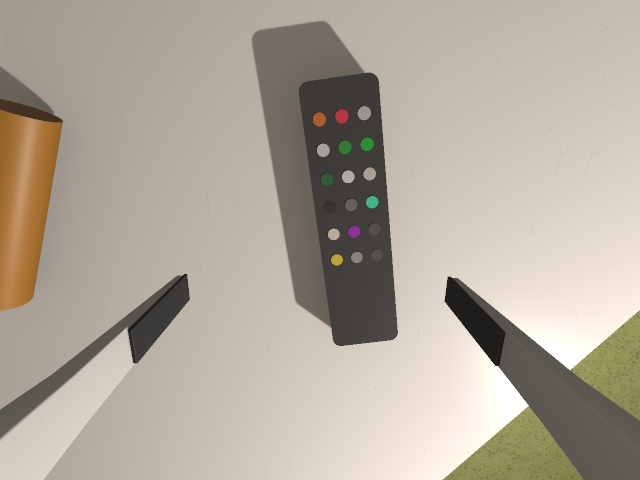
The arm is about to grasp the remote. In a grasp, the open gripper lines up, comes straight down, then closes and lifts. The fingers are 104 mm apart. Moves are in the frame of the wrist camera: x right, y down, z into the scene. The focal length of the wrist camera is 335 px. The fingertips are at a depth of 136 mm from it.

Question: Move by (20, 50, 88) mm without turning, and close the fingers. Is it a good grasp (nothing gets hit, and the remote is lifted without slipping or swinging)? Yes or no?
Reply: No
